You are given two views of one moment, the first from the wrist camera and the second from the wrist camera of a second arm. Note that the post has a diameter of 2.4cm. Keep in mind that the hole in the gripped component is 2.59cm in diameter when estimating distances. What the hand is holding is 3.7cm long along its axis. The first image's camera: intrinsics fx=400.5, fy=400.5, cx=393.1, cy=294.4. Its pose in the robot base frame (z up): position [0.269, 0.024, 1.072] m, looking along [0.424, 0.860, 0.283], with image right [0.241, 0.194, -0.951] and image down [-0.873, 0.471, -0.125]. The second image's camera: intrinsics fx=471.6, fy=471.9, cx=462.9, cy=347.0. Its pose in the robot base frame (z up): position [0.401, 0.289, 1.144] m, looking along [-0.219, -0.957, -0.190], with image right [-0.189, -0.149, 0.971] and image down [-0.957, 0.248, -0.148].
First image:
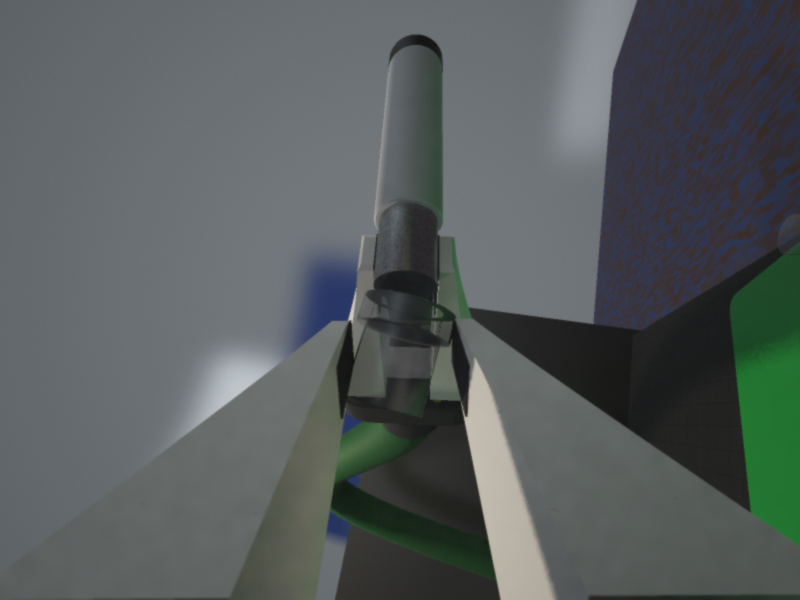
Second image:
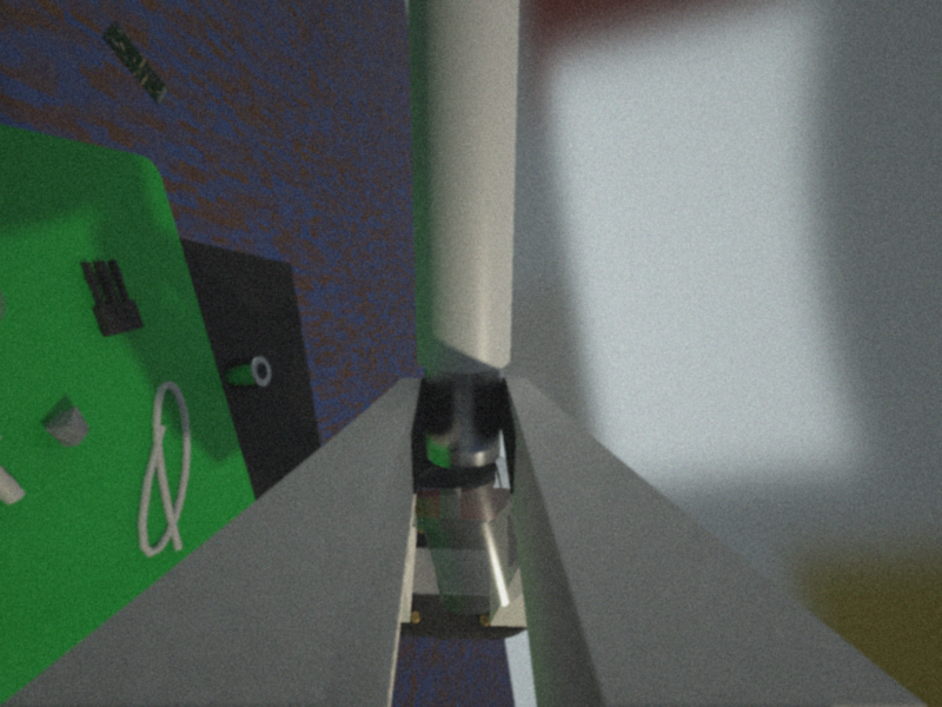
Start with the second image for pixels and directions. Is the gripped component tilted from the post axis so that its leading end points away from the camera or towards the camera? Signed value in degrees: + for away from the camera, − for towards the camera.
13
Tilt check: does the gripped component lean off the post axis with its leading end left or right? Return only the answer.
left
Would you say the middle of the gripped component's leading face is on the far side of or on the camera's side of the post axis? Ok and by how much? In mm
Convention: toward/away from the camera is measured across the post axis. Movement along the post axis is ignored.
camera's side, 3.5 mm
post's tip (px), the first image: [405, 287]
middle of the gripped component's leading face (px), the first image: [409, 306]
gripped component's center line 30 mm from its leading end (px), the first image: [388, 385]
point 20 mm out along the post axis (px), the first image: [403, 337]
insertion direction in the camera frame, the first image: [0.05, -0.88, 0.47]
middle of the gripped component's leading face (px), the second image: [457, 474]
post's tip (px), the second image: [463, 451]
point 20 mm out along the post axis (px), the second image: [463, 506]
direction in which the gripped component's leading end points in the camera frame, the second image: [-0.23, -0.97, -0.03]
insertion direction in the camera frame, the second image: [0.00, -0.97, -0.25]
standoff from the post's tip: 6.2 mm
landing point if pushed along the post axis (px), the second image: [457, 456]
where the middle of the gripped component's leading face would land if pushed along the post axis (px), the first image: [410, 291]
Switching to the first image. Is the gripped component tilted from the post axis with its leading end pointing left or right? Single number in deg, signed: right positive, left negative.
13
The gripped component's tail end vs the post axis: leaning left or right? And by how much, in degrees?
left, 13 degrees
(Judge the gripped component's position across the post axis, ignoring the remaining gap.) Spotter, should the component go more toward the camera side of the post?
Yes
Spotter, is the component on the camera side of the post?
No
